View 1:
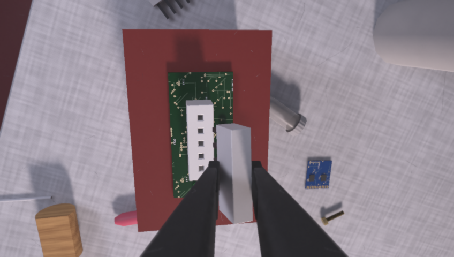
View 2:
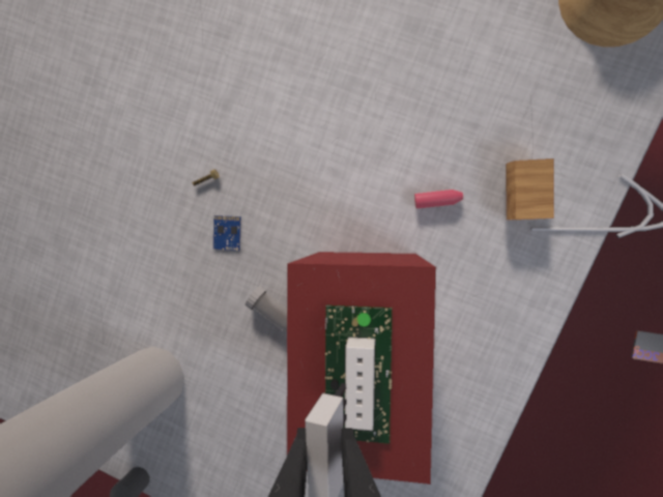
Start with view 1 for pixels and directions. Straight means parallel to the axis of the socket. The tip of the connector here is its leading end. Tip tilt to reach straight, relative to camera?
3° toward the camera.
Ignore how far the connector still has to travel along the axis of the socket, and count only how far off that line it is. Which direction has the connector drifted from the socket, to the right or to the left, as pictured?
It has drifted to the right.
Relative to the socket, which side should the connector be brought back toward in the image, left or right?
Left
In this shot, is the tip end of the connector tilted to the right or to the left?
It's tilted to the left.
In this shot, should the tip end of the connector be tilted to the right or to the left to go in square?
It should be tilted to the right.
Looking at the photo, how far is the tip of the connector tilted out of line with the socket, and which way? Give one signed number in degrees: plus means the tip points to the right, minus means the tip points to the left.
-14°
